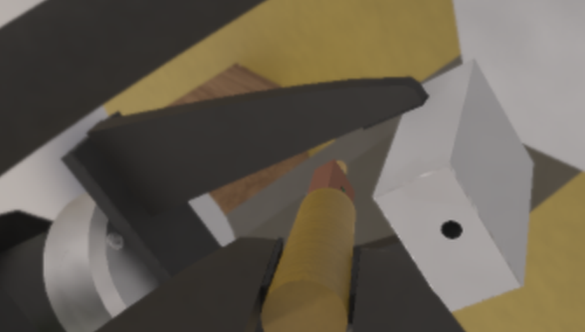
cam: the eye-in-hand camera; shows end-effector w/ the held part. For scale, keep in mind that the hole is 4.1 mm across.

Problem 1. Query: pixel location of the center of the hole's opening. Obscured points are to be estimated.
[451, 229]
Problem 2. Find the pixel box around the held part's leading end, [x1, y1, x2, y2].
[327, 160, 346, 178]
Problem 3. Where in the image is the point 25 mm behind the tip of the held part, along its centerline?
[327, 213]
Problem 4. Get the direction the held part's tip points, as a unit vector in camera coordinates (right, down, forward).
[0.11, -0.36, 0.93]
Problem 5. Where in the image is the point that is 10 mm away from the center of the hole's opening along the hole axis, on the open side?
[445, 258]
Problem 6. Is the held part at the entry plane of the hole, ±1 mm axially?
yes
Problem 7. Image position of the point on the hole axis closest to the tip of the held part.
[451, 231]
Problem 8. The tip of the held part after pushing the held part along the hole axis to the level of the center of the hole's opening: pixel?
[337, 168]
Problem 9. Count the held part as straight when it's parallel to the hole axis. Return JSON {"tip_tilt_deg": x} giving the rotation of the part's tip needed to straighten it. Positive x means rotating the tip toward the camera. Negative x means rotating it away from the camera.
{"tip_tilt_deg": 13.3}
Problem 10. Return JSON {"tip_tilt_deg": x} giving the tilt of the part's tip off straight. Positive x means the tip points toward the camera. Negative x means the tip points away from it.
{"tip_tilt_deg": -13.3}
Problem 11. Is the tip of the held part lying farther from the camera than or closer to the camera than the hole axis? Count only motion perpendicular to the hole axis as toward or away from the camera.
closer
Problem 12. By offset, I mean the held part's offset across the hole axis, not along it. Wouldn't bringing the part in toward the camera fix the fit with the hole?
No
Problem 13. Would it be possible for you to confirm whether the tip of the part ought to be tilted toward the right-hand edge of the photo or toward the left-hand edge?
It ought to be tilted toward the right-hand edge.
